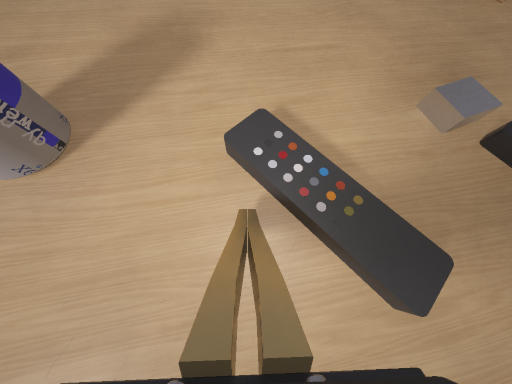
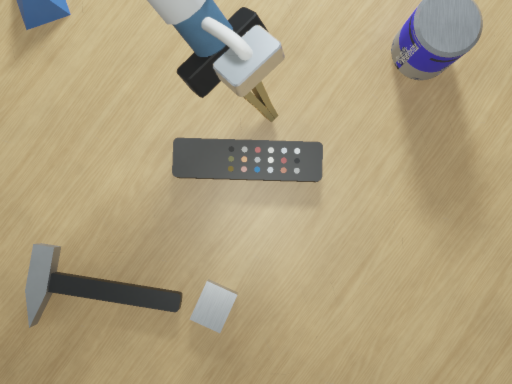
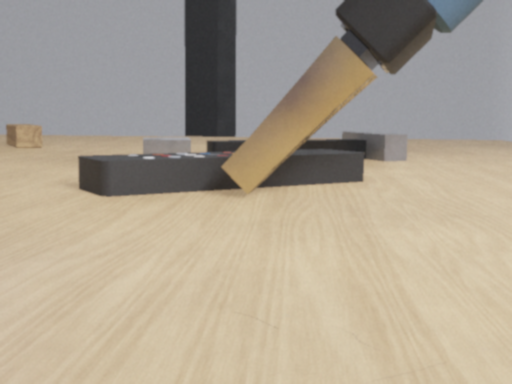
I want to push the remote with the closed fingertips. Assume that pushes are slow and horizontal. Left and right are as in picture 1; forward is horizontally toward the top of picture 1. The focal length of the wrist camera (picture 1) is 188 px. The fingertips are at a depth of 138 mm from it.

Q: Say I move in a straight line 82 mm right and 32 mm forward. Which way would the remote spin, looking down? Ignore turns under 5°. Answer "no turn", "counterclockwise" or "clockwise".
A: clockwise
